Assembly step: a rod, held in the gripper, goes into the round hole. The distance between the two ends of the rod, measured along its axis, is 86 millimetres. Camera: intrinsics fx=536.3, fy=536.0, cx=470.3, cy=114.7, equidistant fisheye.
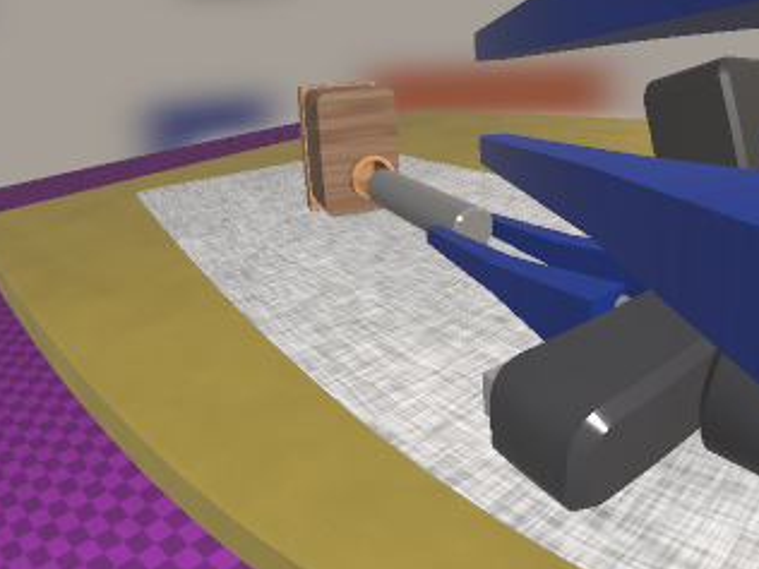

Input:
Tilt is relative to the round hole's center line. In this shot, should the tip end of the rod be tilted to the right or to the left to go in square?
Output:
It should be tilted to the right.
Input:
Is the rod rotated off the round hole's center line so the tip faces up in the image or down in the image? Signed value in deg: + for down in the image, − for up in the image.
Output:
0
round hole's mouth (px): (374, 178)
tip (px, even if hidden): (383, 186)
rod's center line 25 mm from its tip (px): (404, 197)
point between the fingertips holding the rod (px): (457, 225)
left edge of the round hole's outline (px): (357, 179)
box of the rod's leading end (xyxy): [368, 170, 397, 202]
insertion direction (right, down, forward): [-0.48, -0.11, 0.87]
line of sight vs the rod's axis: 28 deg
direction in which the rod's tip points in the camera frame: [-0.56, -0.10, 0.82]
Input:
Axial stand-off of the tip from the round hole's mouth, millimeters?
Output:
Can't tell exactly from this far: probably 0 to 29 mm. A closer look would settle it.
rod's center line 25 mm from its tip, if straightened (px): (400, 198)
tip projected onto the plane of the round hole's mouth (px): (371, 178)
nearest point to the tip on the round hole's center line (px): (385, 186)
